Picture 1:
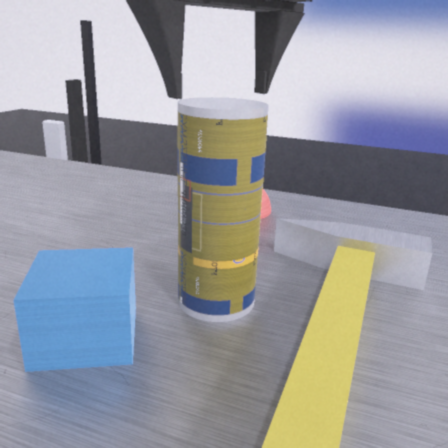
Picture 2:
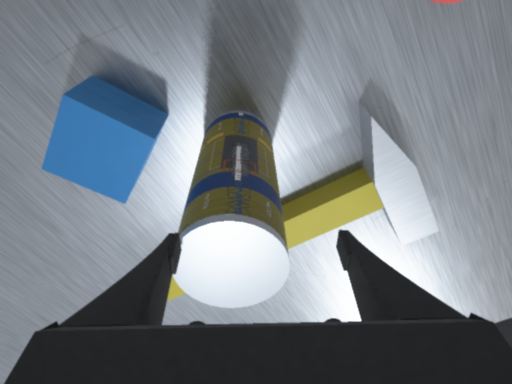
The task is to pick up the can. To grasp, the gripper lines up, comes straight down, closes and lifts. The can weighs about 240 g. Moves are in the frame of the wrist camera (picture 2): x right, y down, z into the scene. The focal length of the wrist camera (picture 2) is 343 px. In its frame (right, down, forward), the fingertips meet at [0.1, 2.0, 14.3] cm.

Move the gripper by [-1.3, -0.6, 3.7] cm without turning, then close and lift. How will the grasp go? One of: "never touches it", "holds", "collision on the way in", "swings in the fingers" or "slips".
holds
